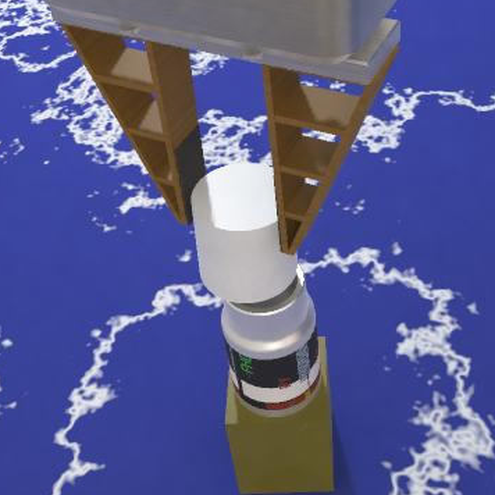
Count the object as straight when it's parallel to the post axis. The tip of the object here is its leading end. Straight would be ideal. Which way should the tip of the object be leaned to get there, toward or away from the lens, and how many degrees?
Away from the lens, 2°

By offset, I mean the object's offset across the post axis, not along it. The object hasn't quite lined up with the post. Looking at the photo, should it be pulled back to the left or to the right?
It should be pulled back to the right.

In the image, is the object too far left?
Yes

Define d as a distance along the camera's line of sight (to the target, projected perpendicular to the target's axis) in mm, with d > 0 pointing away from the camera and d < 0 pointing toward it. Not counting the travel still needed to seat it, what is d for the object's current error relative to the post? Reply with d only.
2.2

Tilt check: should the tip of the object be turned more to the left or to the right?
right

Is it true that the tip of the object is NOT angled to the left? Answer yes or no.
no

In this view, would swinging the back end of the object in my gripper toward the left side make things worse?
No
